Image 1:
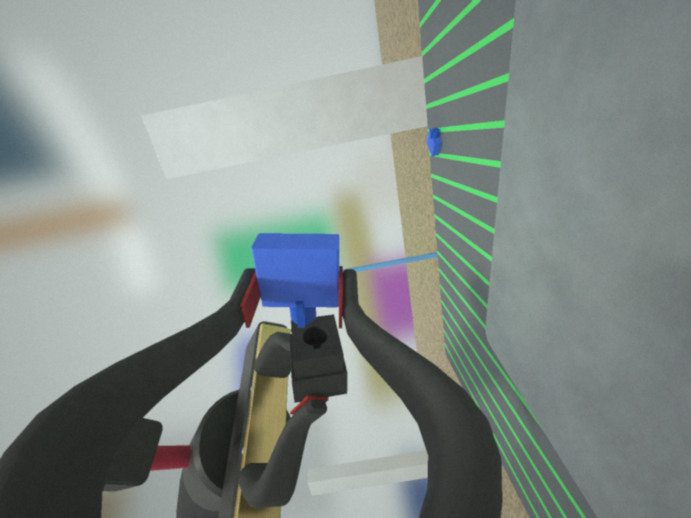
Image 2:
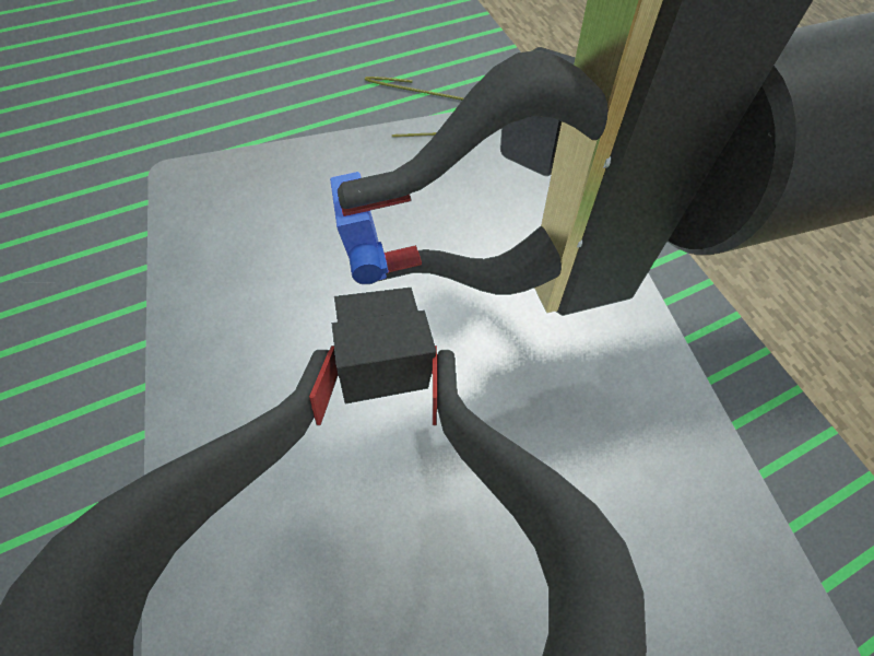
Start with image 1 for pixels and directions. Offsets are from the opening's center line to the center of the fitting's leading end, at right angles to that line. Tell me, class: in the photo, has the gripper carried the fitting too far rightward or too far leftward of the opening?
It has carried it too far leftward.
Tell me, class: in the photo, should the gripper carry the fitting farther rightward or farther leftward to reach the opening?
It should carry it farther rightward.
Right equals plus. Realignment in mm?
4.1 mm
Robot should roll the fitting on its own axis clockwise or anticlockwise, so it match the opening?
anticlockwise
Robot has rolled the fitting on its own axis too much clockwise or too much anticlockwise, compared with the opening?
clockwise
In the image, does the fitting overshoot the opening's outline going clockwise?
Yes.
